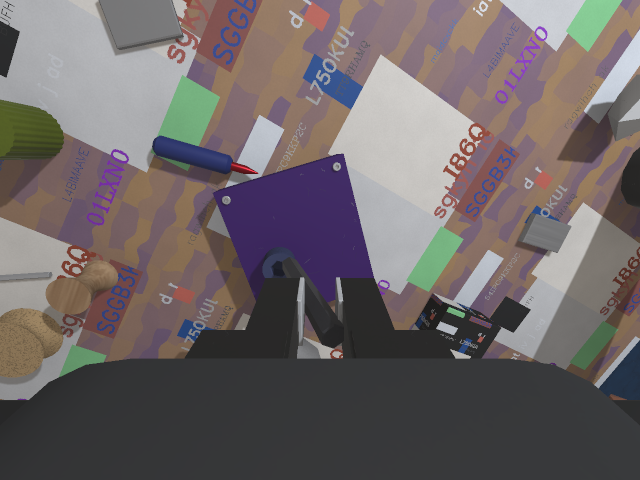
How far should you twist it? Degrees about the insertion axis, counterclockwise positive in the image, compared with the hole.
+16
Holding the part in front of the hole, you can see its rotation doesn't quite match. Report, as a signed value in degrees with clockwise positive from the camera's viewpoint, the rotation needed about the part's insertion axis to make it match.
-16 degrees
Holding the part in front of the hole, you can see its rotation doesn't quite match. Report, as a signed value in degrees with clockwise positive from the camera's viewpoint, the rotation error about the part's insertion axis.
+16 degrees
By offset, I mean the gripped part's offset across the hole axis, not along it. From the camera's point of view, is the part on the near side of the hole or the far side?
The near side.
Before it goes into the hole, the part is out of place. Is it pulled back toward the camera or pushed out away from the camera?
Pulled back
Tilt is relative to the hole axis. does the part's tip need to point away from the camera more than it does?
no
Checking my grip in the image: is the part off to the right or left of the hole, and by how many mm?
Right, 5.3 mm
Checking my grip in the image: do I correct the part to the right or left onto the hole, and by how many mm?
Left, 5.3 mm
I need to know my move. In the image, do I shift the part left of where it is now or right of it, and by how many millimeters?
Left of it, 5.3 mm
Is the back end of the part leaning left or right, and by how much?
Right, 9°
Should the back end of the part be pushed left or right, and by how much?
Left, 9°
